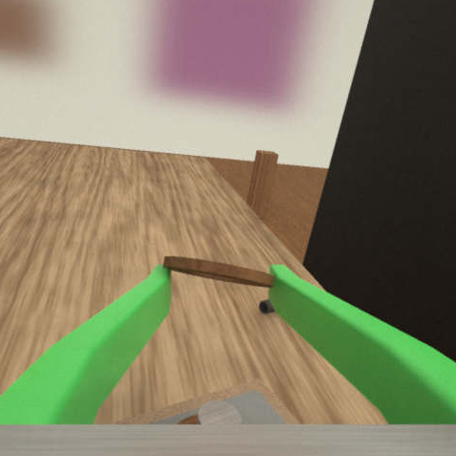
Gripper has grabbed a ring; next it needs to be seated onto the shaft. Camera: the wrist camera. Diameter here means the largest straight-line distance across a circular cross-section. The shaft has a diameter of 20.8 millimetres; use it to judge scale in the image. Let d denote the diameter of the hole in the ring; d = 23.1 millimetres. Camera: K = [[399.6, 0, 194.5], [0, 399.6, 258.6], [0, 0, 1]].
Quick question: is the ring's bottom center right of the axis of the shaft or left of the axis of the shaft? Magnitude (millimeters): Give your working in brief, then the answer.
Bottom at (217, 277), shaft at (219, 416)
Gap along the axis ≈ 69.4 mm
Pushed straight on, it lands at (196, 400)
Its miss has a component of 26.4 px left
Scale that way ≈ 2.07 px/mm
Offset = 26.4 / 2.07 = 12.8 mm
So: 12.8 mm left

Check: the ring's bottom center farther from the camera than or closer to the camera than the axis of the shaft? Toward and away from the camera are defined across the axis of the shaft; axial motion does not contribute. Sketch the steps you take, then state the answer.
Bottom at (217, 277), shaft at (219, 416)
Gap along the axis ≈ 69.4 mm
Pushed straight on, it lands at (196, 400)
Its miss has a component of 10.8 px farther from the camera
Scale that way ≈ 1.54 px/mm
Offset = 10.8 / 1.54 = 7.0 mm
So: farther

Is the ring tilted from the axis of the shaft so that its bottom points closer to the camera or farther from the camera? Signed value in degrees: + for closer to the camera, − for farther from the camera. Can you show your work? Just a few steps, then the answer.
If it were straight, the ring would be seen about 63° from end-on
It's seen about 93° from end-on
Its tail end leans 93 - 63 = 30° farther from the camera, so its bottom points closer to the camera
So: 30

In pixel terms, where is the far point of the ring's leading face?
(218, 280)

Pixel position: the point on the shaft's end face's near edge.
(217, 434)

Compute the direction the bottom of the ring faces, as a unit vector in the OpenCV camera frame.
[-0.18, 0.98, -0.08]

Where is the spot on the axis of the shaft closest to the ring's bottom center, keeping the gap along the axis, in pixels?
(246, 291)
